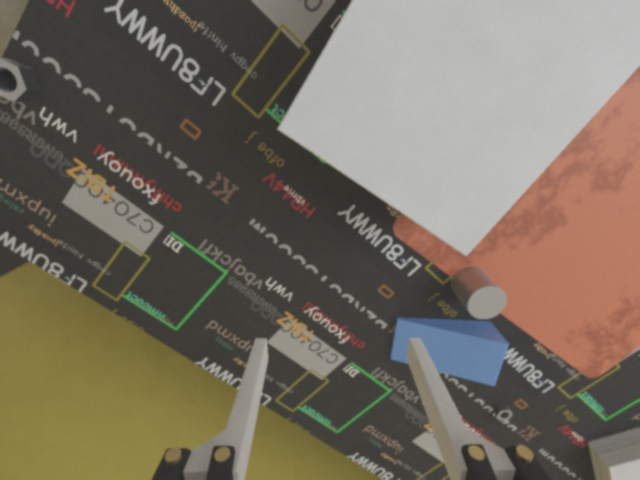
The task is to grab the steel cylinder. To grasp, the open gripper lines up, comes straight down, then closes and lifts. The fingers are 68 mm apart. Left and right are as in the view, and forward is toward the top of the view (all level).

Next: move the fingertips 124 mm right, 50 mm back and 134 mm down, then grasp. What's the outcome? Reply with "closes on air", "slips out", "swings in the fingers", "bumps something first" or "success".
success
